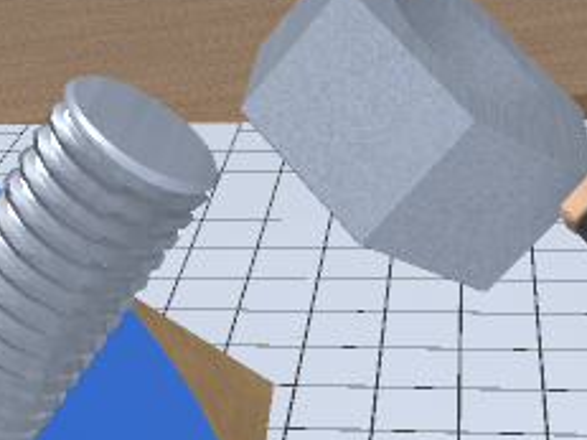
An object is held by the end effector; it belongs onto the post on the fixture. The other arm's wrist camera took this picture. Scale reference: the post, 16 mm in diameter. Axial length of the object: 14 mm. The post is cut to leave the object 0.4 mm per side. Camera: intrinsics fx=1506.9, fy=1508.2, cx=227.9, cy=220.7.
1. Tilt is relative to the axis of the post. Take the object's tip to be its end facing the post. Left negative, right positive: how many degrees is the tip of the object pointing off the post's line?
-4°
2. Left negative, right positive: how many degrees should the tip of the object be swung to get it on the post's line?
4°
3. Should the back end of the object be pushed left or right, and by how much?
Left, 4°
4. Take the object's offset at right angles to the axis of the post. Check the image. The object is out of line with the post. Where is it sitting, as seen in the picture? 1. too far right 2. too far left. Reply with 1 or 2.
1
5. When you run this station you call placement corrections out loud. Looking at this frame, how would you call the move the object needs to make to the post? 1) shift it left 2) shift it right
1
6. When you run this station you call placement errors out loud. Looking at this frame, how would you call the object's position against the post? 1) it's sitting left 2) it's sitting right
2
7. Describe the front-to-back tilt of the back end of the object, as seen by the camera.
Leaning toward the camera
